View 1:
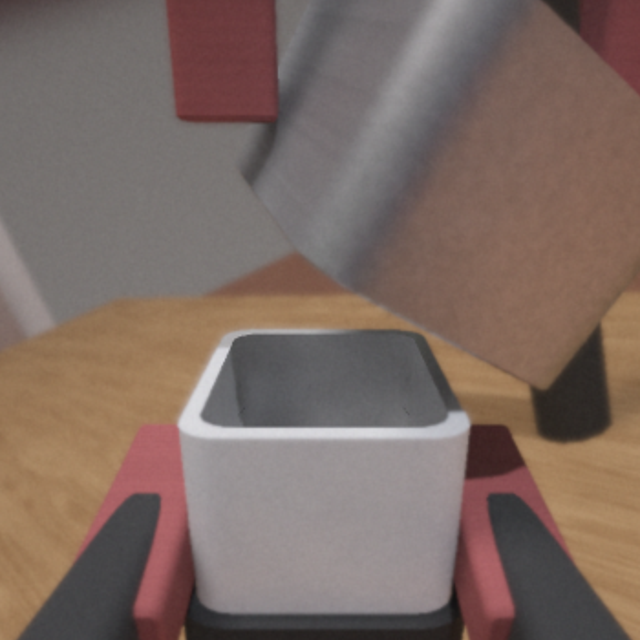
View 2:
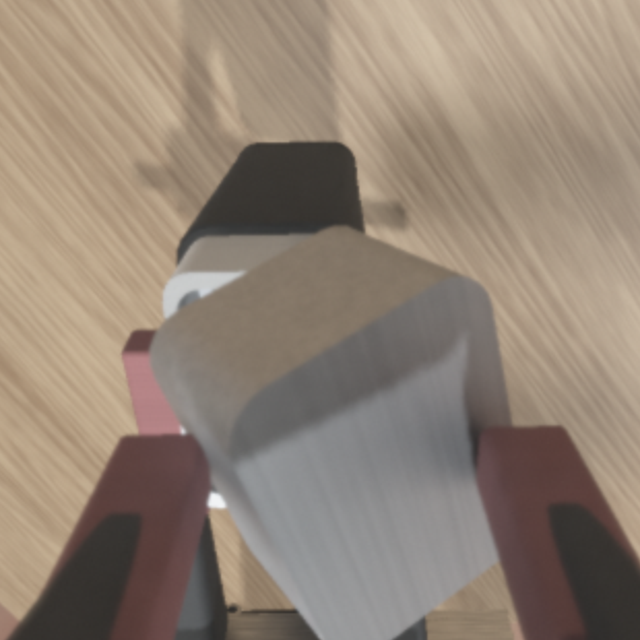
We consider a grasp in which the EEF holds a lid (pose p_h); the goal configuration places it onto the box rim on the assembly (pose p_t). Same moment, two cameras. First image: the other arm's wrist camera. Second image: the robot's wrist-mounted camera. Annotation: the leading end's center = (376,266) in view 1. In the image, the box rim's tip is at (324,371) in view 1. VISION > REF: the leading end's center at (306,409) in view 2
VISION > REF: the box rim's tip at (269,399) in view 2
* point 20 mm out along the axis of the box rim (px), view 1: (324,192)
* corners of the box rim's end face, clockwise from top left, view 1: (227,329), (421,329), (478,438), (169,438)
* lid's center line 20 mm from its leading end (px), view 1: (477,99)
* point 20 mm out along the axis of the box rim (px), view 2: (258,466)
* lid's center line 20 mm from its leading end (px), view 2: (386,475)
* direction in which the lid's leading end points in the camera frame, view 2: [-0.52, -0.46, 0.72]
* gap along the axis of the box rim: 11.6 mm
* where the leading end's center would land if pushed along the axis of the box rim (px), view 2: (309,375)
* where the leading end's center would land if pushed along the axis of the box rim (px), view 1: (373,361)

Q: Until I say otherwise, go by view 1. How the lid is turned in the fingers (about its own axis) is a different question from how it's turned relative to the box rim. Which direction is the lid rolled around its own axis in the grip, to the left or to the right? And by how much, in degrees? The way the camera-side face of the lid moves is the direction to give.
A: right, 18 degrees

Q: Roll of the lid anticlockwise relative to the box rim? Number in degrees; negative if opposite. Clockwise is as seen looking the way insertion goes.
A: 18

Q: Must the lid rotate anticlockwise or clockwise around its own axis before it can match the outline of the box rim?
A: clockwise

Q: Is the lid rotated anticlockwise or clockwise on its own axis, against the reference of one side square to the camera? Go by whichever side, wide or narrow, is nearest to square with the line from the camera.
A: anticlockwise

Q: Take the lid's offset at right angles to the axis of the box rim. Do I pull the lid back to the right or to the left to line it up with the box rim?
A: left

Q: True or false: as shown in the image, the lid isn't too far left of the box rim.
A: True

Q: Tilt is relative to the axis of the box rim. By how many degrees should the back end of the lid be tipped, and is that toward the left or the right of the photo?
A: 30°, toward the left.

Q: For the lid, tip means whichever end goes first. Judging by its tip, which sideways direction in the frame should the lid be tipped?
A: Right

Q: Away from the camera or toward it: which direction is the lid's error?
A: Away from the camera.

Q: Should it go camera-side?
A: Yes.
